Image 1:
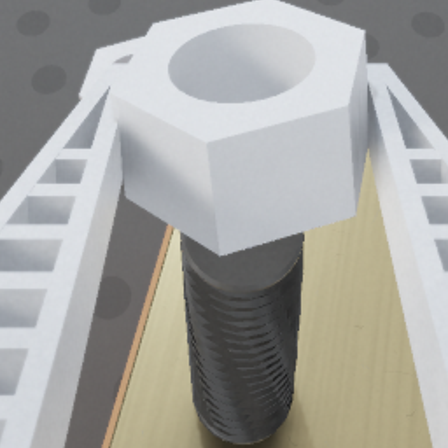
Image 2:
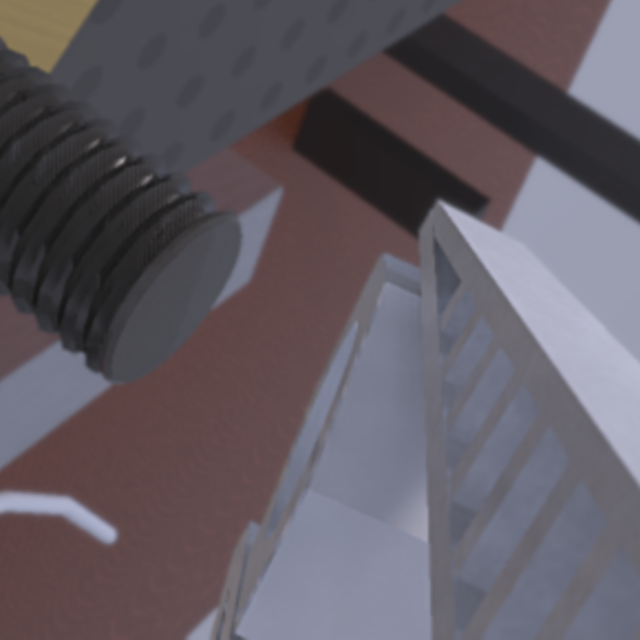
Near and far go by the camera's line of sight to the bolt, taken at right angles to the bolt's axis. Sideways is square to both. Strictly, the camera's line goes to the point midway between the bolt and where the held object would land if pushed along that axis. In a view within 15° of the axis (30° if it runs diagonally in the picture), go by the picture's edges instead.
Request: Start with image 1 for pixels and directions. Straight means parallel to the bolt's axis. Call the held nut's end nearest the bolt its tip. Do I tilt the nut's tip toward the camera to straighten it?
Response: No.
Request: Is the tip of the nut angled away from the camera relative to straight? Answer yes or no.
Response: no
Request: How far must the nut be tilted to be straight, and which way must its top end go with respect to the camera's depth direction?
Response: 21 degrees, top end toward the camera
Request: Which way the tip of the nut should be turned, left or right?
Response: It should be turned to the left.
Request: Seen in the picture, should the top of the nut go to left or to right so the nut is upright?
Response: right
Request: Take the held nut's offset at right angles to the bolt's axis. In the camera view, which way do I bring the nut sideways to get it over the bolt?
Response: To the left
